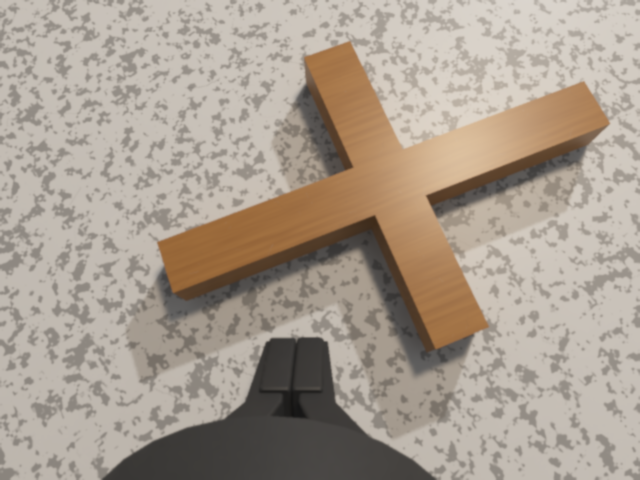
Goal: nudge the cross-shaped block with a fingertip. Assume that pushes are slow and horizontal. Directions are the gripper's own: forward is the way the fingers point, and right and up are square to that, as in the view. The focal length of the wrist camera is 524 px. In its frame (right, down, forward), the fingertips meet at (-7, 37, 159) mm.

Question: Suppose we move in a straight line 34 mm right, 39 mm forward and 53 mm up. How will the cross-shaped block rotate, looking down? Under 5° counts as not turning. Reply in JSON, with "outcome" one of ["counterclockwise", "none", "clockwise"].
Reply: {"outcome": "none"}

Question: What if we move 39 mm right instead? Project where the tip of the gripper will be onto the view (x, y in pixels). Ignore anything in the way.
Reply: (427, 361)
